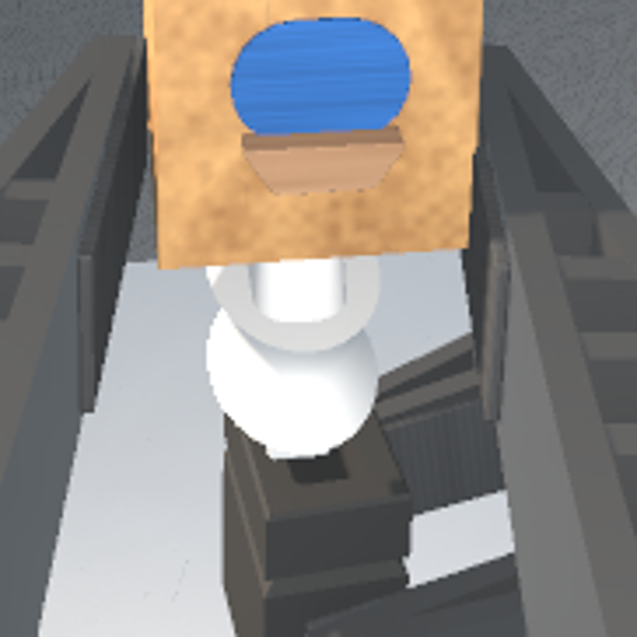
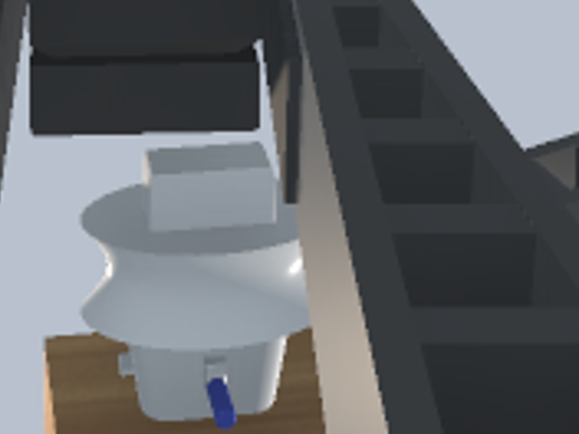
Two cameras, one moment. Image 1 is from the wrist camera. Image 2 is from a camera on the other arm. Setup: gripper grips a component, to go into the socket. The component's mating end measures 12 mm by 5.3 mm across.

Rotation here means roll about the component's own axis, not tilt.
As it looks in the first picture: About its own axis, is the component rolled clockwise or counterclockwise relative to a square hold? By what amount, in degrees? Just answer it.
counterclockwise, 8 degrees
